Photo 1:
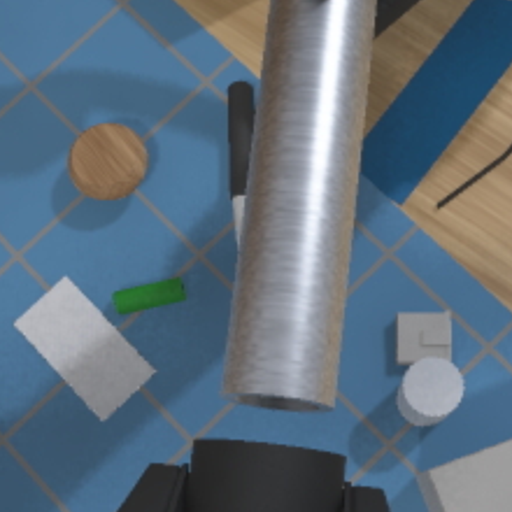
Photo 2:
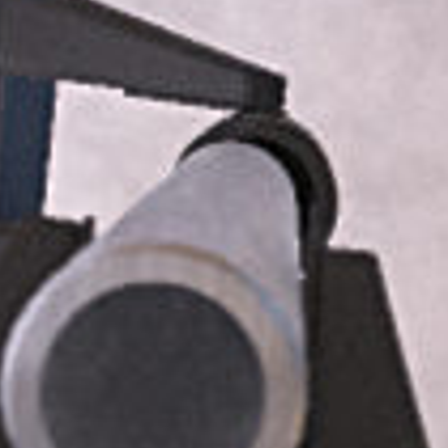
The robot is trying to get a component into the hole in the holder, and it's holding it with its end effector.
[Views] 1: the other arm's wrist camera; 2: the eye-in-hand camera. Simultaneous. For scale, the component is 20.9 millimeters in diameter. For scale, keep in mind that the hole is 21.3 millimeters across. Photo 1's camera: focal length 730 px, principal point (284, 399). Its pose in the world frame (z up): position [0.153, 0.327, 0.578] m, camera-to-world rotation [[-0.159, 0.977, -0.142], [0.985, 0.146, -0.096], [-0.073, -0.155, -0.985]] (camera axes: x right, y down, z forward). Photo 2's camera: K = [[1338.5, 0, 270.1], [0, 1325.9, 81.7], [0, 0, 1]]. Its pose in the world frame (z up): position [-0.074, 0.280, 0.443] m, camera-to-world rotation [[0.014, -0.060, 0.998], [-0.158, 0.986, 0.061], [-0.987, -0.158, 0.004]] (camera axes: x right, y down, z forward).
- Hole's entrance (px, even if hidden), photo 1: (270, 449)
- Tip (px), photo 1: (277, 403)
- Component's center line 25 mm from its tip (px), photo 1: (292, 271)
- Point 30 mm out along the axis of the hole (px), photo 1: (288, 292)
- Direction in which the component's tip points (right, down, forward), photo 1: [-0.11, 0.98, -0.14]
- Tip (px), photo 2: (229, 207)
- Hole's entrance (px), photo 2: (252, 201)
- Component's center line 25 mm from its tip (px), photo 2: (221, 226)
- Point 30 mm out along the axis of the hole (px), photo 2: (246, 223)
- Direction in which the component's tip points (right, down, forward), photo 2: [0.01, -0.01, 1.00]
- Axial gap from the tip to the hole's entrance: 8.1 mm
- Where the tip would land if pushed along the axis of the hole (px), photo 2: (231, 202)
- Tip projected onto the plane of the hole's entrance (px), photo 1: (271, 447)

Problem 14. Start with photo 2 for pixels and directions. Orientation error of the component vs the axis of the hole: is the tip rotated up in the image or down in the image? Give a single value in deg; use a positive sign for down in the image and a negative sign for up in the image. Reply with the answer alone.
0

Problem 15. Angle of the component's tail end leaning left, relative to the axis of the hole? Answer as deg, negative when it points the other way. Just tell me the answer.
0

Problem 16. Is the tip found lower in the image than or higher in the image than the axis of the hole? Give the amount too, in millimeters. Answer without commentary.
0.1 mm lower

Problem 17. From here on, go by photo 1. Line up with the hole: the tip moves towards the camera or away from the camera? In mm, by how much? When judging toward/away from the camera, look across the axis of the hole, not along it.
3.4 mm away

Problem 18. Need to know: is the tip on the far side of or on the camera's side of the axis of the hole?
Camera's side
